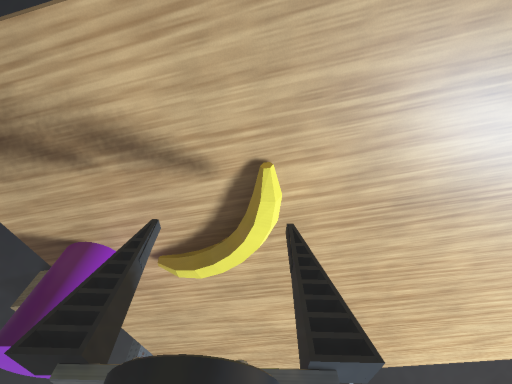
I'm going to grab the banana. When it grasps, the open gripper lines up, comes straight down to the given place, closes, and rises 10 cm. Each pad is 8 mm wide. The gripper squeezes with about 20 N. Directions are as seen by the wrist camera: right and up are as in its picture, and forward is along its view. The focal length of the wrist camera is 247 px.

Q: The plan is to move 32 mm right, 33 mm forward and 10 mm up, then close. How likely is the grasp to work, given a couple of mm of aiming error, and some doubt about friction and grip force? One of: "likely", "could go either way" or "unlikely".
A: could go either way

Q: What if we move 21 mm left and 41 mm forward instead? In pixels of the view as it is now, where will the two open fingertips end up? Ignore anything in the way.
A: (153, 217) and (254, 220)

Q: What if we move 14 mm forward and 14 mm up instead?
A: (167, 201) and (283, 205)
